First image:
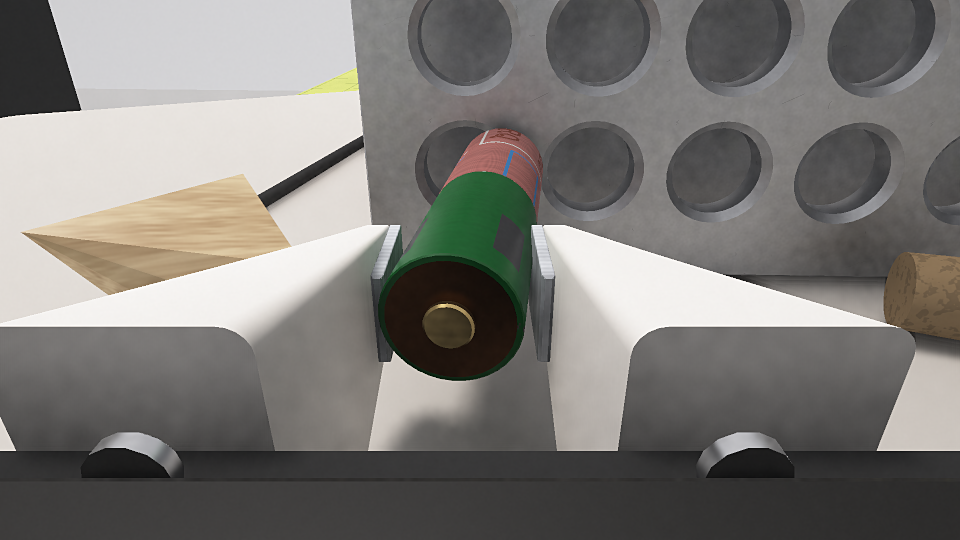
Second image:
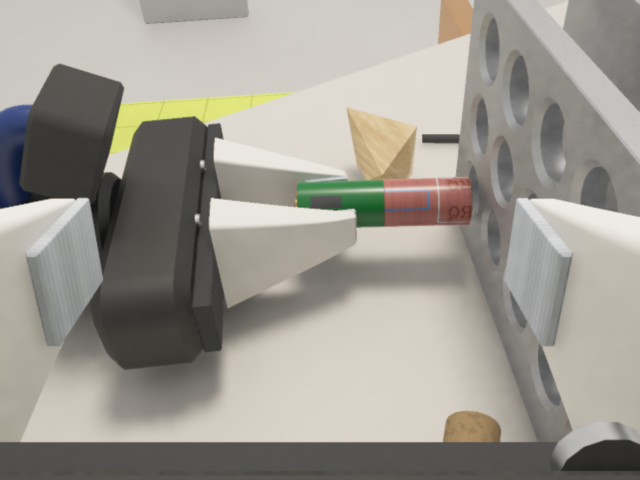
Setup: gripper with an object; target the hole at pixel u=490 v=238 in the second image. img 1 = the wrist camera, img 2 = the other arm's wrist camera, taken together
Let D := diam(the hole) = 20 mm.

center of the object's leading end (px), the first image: [502, 168]
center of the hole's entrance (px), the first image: [591, 172]
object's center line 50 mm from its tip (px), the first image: [468, 267]
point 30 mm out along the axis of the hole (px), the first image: [614, 221]
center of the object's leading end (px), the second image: [468, 200]
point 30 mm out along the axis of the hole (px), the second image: [406, 245]
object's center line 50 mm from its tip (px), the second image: [337, 204]
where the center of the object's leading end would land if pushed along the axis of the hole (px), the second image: [476, 200]
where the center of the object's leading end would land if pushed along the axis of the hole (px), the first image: [502, 165]

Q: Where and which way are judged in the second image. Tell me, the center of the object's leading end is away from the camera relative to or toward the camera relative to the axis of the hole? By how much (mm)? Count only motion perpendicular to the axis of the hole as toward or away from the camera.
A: away, 15 mm

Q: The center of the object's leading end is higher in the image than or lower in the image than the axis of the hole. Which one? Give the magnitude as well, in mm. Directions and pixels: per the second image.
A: higher, 15 mm

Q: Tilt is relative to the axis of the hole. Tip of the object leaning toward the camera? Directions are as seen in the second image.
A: Yes

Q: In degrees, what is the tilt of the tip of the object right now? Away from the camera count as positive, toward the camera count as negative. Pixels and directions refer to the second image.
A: -4°

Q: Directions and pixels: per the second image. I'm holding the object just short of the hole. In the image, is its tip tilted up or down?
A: Down

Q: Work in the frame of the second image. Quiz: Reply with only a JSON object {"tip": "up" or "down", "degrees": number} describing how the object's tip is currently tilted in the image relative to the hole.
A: {"tip": "down", "degrees": 3}

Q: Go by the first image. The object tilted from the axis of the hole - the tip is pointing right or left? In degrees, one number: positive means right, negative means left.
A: 5
